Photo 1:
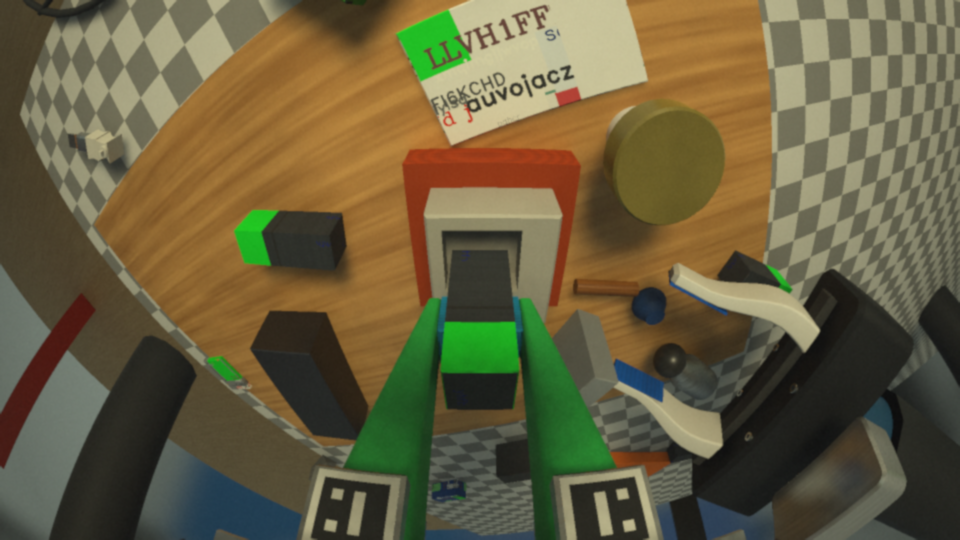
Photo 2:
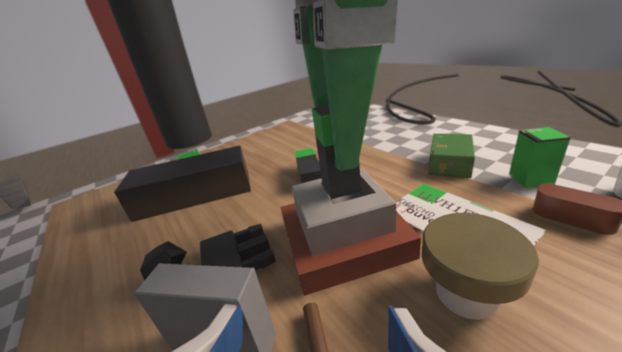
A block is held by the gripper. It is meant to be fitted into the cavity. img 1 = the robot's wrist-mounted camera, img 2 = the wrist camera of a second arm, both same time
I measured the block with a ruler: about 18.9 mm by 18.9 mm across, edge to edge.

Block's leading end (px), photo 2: (341, 188)

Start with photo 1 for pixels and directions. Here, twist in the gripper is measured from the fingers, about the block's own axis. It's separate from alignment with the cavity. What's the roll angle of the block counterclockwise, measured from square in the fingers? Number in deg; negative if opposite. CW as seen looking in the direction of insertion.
0
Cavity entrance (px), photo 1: (481, 262)
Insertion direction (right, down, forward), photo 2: [0.13, 0.87, 0.48]
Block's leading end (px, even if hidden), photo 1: (480, 270)

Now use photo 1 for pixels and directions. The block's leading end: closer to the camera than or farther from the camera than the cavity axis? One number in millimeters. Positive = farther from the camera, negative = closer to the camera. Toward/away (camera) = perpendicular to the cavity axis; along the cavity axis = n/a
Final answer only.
3.5

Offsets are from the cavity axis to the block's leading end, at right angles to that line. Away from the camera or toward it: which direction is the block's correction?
Toward the camera.
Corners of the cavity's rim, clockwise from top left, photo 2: (320, 182), (358, 172), (376, 192), (333, 204)
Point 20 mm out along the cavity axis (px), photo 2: (344, 158)
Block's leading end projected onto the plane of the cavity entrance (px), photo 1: (480, 270)
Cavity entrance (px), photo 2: (346, 187)
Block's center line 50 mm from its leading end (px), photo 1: (479, 391)
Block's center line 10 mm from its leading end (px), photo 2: (339, 174)
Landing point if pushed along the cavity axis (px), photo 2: (341, 188)
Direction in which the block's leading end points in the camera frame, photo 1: [0.00, -0.62, 0.78]
